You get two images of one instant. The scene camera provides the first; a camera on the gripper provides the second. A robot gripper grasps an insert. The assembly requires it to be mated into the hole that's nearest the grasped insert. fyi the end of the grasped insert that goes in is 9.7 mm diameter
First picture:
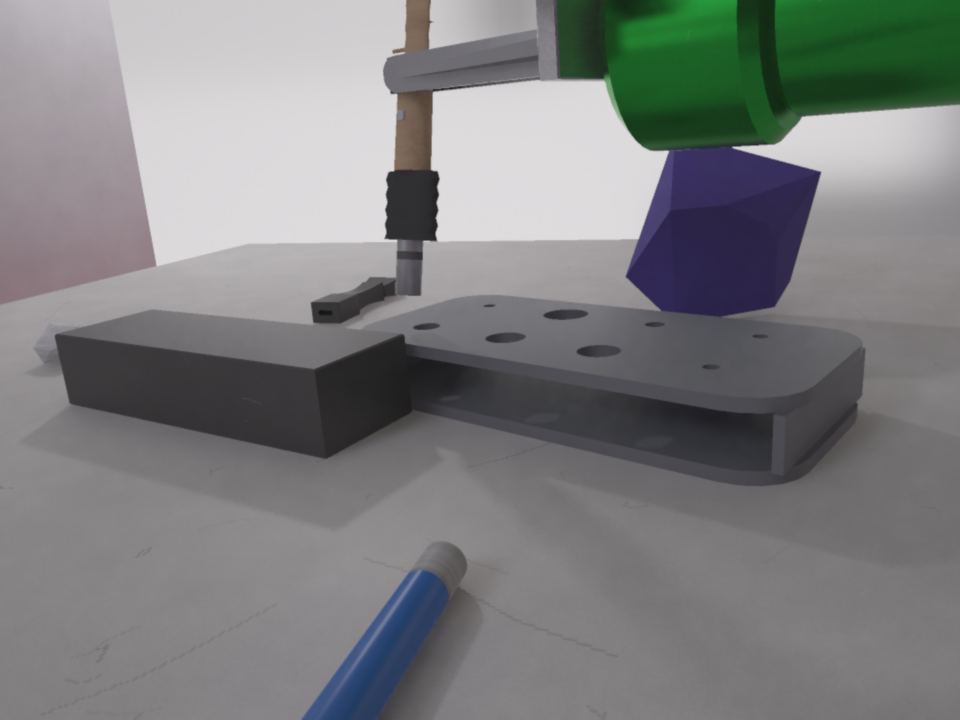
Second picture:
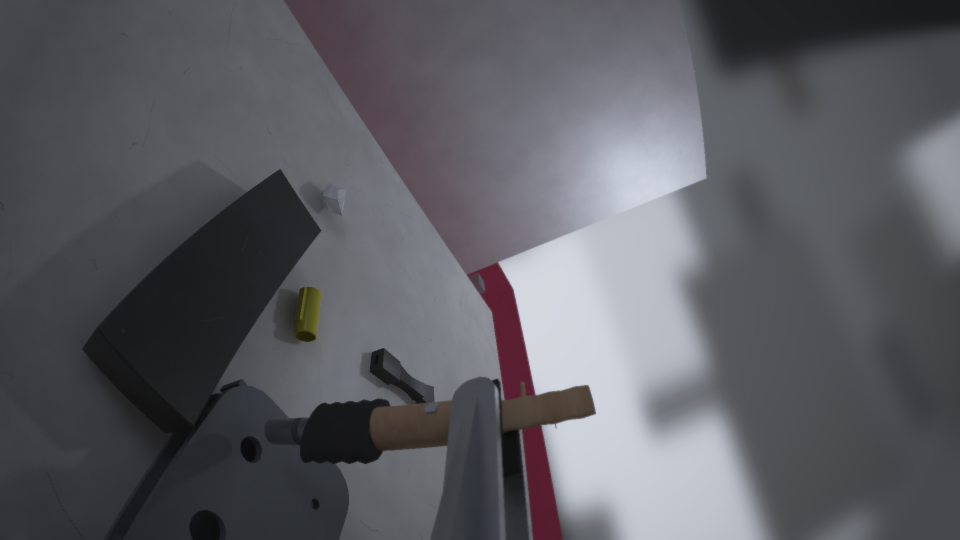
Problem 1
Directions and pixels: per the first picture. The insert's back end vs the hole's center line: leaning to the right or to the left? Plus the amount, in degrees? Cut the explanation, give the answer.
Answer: right, 7.2°
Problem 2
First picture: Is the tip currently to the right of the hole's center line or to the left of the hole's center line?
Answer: left
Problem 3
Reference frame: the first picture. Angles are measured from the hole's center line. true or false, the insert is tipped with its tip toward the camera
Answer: true
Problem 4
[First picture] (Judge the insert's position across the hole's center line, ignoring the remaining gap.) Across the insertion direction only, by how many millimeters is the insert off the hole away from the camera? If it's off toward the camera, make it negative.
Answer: +3.1 mm
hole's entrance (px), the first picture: [426, 326]
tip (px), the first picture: [408, 295]
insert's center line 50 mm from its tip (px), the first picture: [413, 157]
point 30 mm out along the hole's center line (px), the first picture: [419, 246]
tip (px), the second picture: [272, 431]
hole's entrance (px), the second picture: [251, 449]
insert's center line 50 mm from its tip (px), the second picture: [395, 428]
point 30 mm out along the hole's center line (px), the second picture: [301, 442]
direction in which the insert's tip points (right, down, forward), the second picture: [-0.97, 0.21, 0.13]
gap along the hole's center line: 1.18 cm
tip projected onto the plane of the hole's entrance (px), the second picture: [255, 434]
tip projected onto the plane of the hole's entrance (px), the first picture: [411, 325]
